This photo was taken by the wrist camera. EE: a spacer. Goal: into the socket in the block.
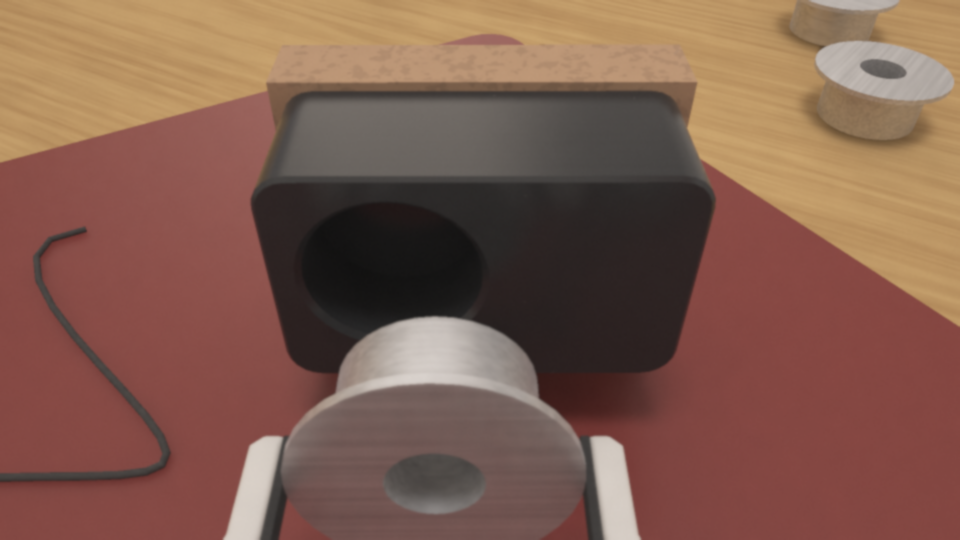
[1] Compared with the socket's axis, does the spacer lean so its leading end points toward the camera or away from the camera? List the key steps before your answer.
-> If it were straight, the spacer would be seen about 51° from end-on
It's seen about 49° from end-on
Its rear end leans 51 - 49 = 2° toward the camera, so its leading end points away from the camera
=> away

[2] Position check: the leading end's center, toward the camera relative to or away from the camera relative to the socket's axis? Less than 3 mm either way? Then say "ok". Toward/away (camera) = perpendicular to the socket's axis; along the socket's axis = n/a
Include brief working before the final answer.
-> Leading end at [438, 389], socket at [392, 280]
Gap along the axis ≈ 24.1 mm
Pushed straight in, it lands at [441, 298]
Its miss has a component of 15.0 px away from the camera
Scale that way ≈ 3.52 px/mm
Offset = 15.0 / 3.52 = 4.3 mm
=> away

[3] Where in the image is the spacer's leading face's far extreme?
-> [430, 450]

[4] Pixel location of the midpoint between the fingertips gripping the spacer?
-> [436, 442]

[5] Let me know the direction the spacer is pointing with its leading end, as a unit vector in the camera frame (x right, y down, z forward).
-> [-0.01, -0.64, 0.77]

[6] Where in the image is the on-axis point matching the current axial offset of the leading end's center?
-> [381, 370]

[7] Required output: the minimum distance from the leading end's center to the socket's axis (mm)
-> 11.4 mm
